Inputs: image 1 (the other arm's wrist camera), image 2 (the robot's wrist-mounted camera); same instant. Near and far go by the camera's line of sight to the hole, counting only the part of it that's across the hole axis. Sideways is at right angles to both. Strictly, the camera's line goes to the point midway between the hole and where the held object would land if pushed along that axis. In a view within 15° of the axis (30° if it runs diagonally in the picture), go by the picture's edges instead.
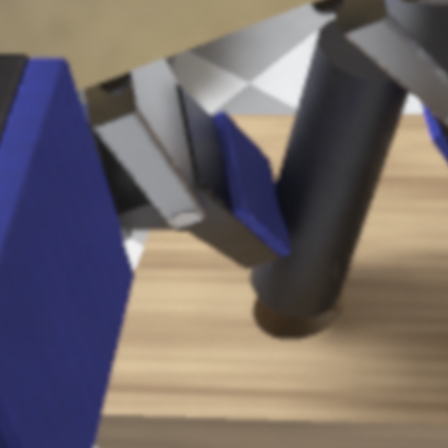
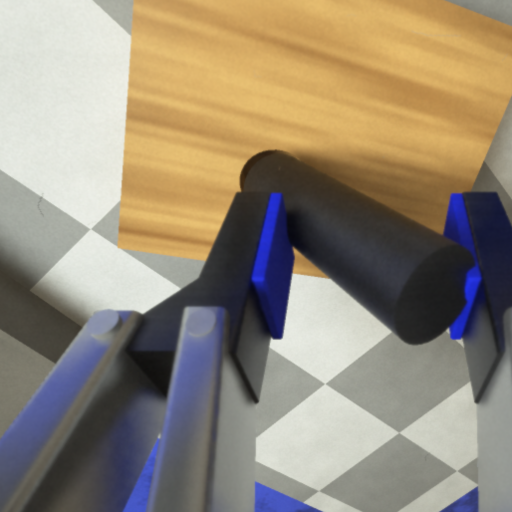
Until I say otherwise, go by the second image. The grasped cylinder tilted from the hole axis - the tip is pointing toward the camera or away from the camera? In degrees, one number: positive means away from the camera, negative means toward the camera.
+3
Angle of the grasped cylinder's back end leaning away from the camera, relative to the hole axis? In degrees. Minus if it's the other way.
-3
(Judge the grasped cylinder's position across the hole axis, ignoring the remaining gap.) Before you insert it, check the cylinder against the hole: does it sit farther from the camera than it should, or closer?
Closer
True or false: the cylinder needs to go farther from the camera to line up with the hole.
True
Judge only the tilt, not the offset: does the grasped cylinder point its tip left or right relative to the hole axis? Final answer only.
Left
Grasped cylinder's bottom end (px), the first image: [295, 283]
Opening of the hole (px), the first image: [299, 303]
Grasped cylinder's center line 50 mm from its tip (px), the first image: [352, 102]
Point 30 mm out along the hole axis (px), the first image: [265, 206]
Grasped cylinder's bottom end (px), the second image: [277, 187]
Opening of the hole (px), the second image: [275, 183]
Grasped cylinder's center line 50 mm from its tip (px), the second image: [389, 263]
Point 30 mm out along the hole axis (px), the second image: [276, 230]
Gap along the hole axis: 0.6 cm
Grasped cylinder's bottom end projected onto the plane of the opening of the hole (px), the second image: [276, 180]
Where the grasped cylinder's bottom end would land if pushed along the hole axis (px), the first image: [301, 299]
